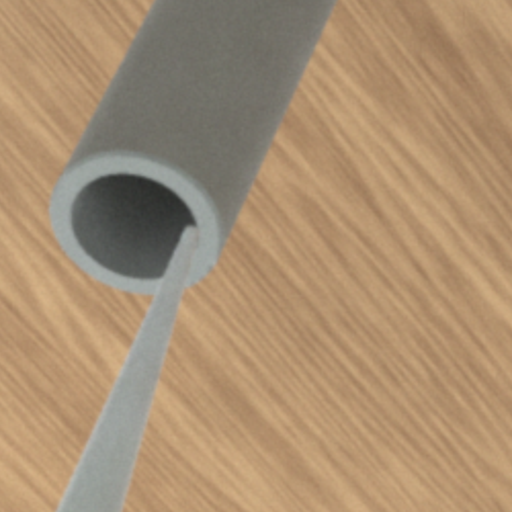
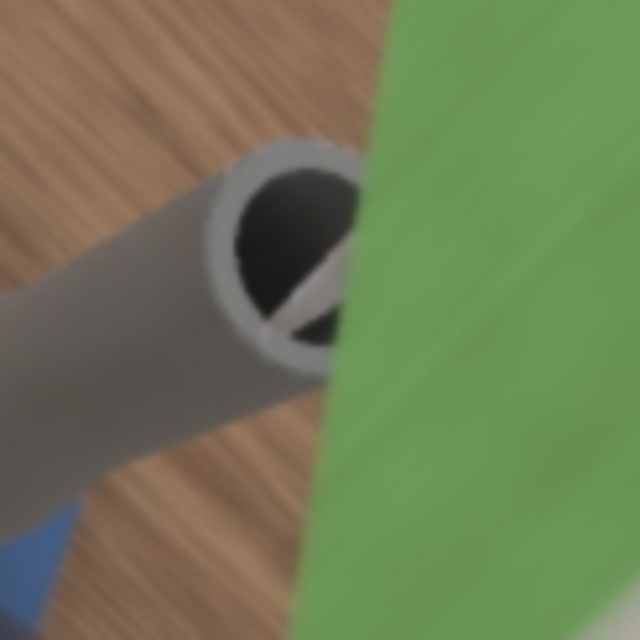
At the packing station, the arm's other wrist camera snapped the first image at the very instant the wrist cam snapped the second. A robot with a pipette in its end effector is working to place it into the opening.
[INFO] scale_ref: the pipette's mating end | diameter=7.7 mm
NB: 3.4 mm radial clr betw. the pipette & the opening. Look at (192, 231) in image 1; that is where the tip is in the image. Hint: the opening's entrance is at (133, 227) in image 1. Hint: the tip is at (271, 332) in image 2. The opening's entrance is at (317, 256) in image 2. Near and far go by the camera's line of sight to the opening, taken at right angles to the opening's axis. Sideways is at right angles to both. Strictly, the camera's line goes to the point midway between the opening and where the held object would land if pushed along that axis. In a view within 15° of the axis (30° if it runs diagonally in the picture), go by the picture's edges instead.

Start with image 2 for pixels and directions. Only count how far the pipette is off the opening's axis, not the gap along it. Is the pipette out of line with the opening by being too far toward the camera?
Yes

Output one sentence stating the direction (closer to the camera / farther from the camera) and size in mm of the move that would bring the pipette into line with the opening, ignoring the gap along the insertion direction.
Move it 10.0 mm farther from the camera.

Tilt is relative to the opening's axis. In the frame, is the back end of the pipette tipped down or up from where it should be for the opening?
up
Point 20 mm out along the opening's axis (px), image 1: (70, 354)
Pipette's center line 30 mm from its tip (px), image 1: (106, 465)
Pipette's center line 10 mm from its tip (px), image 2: (321, 291)
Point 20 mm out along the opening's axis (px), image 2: (435, 198)
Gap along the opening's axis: 6.5 mm
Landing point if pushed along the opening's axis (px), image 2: (236, 348)
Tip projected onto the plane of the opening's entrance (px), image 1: (211, 190)
